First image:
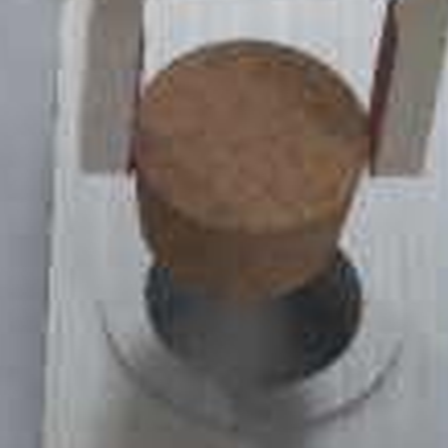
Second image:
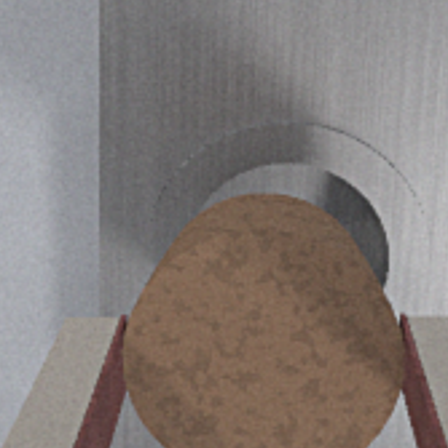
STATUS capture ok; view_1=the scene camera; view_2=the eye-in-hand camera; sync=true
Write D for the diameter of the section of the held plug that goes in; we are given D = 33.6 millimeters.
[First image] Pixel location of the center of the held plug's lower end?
(239, 217)
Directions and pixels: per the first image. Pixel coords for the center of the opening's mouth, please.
(253, 297)
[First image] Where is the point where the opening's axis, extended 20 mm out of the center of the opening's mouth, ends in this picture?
(264, 225)
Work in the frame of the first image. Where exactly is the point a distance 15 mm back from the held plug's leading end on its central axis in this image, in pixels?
(247, 161)
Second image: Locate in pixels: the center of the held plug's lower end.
(264, 291)
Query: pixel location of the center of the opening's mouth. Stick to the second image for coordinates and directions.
(287, 260)
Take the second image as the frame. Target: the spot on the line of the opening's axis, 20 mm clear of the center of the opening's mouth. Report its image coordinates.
(289, 311)
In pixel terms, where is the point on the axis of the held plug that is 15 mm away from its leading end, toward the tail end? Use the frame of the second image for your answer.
(263, 337)
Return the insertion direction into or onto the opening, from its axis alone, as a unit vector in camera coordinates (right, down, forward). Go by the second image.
[0.04, -0.23, 0.97]
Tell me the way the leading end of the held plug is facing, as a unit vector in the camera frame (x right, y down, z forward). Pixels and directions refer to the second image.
[0.04, -0.23, 0.97]
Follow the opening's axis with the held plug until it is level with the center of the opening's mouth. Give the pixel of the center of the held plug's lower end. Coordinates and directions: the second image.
(265, 246)
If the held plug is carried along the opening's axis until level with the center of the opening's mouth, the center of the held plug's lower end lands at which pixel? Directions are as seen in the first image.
(229, 283)
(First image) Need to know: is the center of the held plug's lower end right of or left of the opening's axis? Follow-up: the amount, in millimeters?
4.0 mm left
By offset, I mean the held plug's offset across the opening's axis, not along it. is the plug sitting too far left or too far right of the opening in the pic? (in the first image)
too far left
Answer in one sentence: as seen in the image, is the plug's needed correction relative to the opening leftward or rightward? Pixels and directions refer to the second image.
Its needed correction is rightward.
